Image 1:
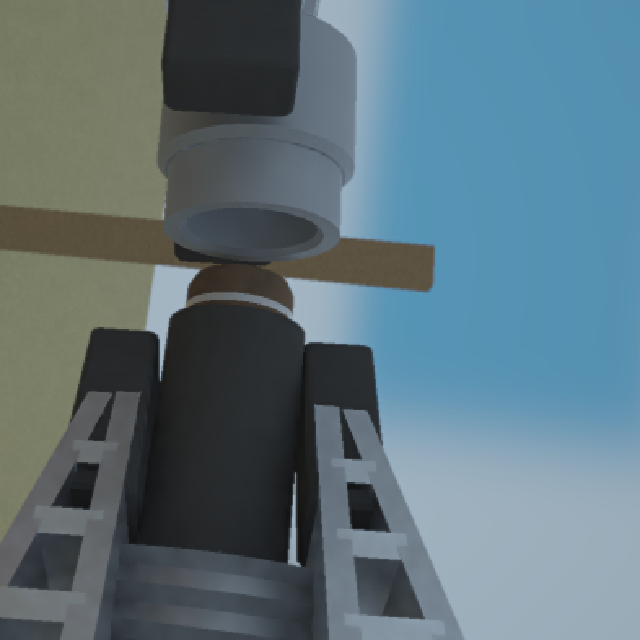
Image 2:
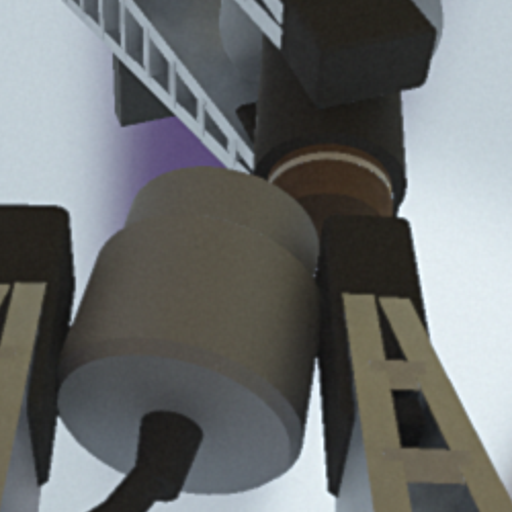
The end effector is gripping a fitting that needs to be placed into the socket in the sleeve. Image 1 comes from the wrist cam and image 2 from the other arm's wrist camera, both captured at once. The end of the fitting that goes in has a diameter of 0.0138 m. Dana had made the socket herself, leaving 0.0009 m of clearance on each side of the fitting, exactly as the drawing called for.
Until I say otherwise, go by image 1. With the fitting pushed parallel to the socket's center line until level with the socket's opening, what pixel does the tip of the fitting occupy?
(243, 262)
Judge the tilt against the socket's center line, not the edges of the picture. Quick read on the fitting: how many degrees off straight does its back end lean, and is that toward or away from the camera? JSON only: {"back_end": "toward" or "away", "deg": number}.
{"back_end": "toward", "deg": 6.8}
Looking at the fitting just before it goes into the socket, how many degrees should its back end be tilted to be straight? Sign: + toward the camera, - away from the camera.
-6.8°
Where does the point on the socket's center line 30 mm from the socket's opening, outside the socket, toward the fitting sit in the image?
(235, 498)
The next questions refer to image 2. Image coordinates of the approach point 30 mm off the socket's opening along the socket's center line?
(266, 66)
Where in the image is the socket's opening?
(222, 236)
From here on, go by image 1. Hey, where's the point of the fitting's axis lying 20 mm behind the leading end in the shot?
(224, 437)
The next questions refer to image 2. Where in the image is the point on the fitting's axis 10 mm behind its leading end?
(328, 163)
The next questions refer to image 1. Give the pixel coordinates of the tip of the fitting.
(241, 283)
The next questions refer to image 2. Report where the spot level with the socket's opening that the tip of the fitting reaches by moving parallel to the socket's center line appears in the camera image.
(325, 250)
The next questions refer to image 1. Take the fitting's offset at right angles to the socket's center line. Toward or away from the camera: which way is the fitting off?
Away from the camera
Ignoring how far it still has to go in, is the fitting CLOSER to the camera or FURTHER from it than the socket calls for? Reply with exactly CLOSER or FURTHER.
FURTHER
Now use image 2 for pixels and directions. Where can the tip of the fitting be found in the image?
(328, 230)
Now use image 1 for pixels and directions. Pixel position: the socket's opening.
(251, 234)
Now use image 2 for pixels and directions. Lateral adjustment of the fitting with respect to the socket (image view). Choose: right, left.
Left
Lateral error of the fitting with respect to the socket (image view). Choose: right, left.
Right
